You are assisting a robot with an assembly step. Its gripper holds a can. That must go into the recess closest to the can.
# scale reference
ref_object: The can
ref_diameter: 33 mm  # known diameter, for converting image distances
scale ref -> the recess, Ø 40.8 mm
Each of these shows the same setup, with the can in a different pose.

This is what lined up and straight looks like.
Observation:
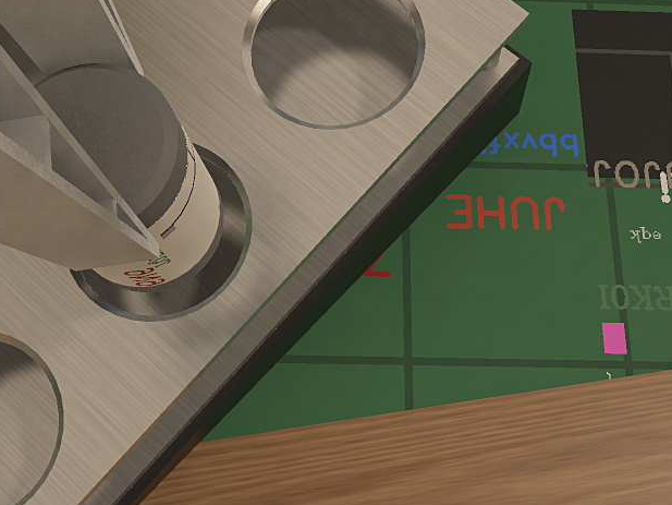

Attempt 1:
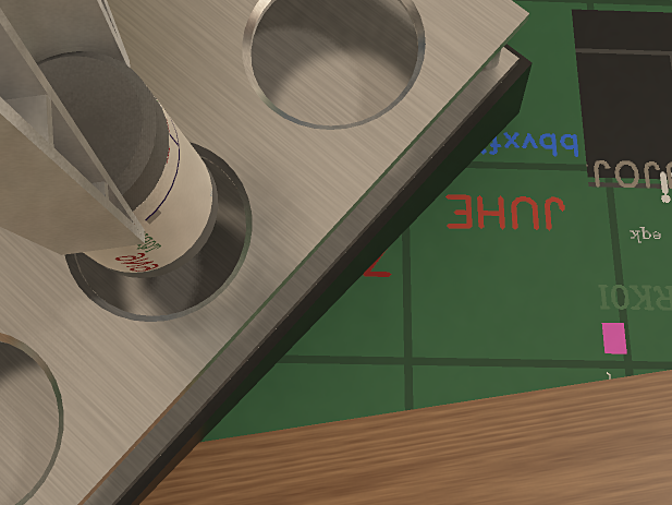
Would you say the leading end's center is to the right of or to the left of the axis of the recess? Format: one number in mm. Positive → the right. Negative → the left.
-1.5
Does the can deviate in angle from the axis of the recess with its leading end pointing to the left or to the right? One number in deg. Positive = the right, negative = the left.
4
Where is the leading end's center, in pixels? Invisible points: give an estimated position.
(150, 210)
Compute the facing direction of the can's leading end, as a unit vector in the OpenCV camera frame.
[0.12, 0.24, 0.96]

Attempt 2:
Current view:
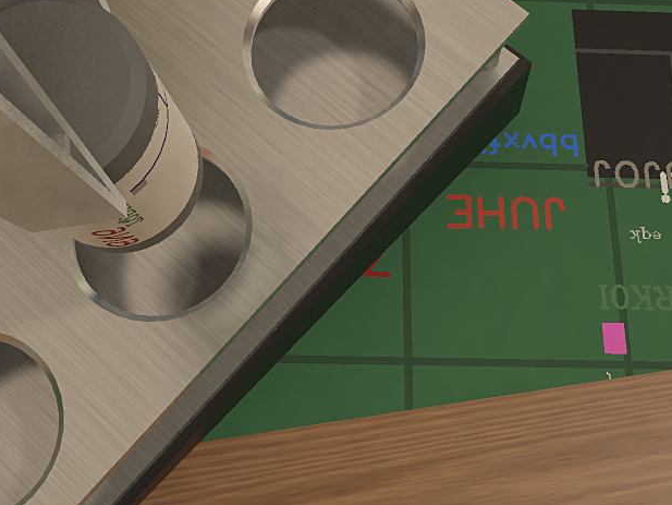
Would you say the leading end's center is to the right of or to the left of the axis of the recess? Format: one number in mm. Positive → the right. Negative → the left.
-0.3
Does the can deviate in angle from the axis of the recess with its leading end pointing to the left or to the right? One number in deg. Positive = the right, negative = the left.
0
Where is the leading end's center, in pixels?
(125, 177)
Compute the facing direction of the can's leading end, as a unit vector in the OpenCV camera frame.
[0.05, 0.20, 0.98]

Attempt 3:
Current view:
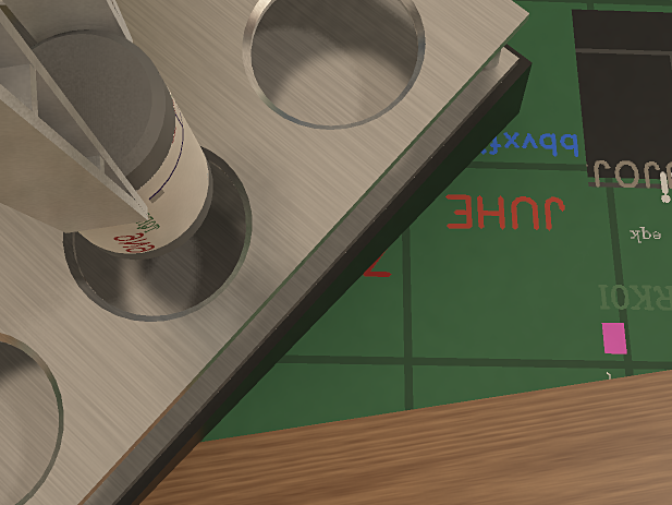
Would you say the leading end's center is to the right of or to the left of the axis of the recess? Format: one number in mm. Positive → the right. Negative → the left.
-3.2
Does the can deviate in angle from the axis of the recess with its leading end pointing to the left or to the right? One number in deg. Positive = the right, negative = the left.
0
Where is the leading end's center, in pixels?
(144, 193)
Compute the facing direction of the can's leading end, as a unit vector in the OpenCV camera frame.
[0.06, 0.25, 0.97]

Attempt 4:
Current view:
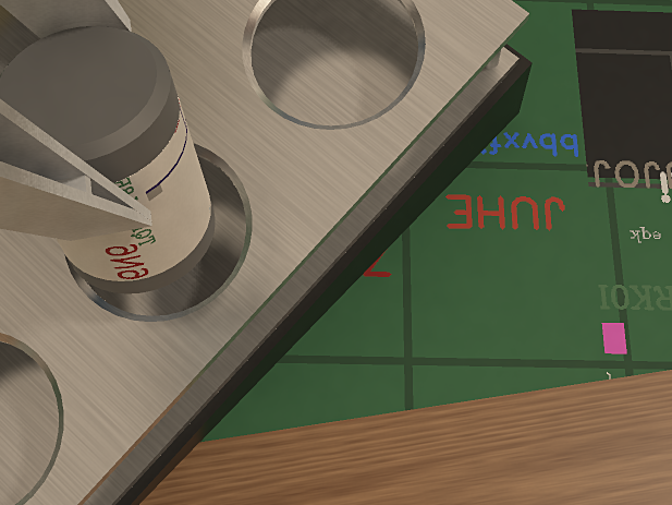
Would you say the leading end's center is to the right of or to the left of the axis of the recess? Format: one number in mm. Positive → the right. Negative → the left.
-0.9
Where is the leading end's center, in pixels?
(142, 234)
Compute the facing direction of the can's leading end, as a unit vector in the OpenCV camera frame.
[0.06, 0.53, 0.85]

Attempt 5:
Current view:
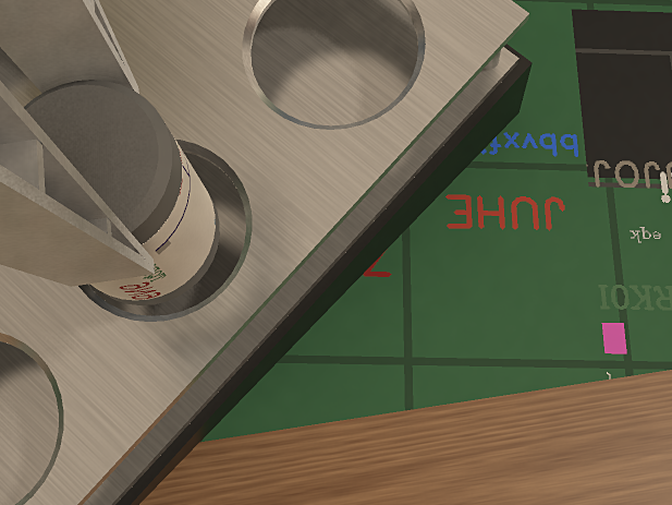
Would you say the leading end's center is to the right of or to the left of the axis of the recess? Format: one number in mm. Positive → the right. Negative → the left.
-1.1
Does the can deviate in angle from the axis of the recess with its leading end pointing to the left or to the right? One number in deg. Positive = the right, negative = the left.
0
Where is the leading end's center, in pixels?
(149, 236)
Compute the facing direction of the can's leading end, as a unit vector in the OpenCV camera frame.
[0.06, 0.25, 0.97]

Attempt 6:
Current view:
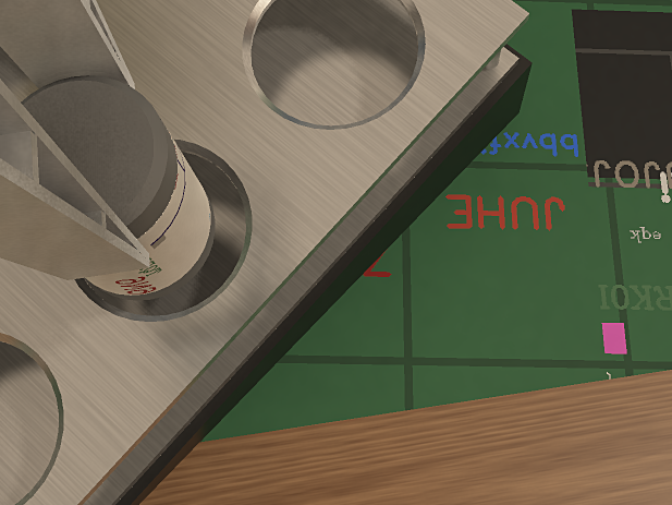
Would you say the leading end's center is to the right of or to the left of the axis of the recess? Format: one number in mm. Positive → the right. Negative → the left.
-2.5
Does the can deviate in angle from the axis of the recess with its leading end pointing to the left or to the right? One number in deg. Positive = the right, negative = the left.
0
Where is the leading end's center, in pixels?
(145, 232)
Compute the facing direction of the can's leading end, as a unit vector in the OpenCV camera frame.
[0.06, 0.25, 0.97]

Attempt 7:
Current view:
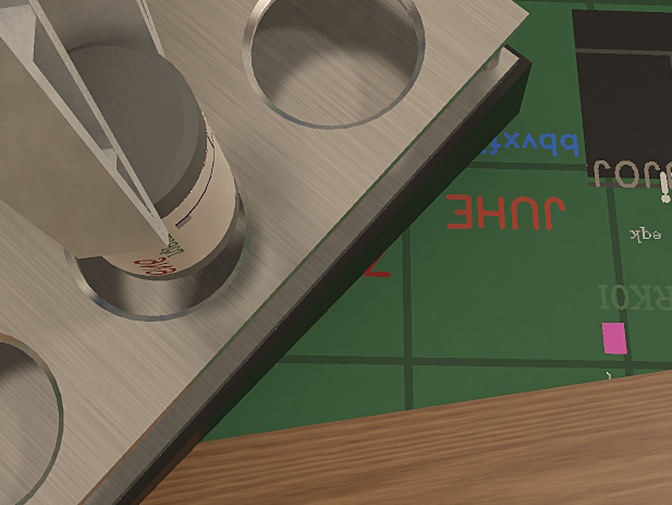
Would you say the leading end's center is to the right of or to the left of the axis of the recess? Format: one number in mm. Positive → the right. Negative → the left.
5.0
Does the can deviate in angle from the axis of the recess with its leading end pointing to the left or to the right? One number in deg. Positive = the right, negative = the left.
-1
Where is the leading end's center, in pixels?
(165, 209)
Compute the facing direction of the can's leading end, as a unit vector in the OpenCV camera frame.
[0.04, 0.23, 0.97]
